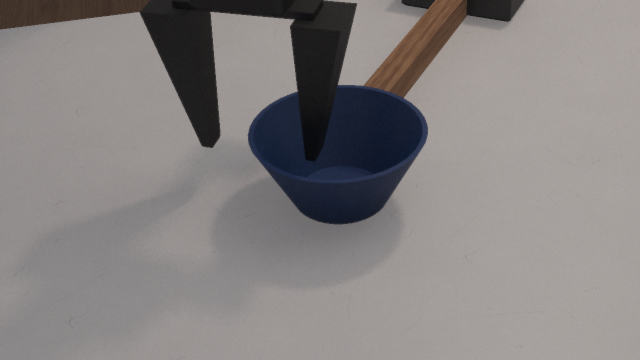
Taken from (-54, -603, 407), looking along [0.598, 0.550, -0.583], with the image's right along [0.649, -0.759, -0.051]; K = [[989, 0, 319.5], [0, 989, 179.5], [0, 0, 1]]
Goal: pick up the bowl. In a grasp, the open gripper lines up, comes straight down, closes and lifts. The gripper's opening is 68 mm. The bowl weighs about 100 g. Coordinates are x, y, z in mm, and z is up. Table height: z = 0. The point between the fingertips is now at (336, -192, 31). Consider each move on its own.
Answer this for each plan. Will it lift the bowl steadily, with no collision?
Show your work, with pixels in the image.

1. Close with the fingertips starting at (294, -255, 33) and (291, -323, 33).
Open fingertips: (288, 209) and (371, 254)
Their height above the table: 33 mm
Way in: a finger hits the bowl at (293, 178).
Answer: No

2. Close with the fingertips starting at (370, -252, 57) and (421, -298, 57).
Open fingertips: (360, 122) and (461, 110)
Their height above the table: 57 mm
Way in: clear.
Between the pads: nothing. They close 4 mm short of it.
Answer: No
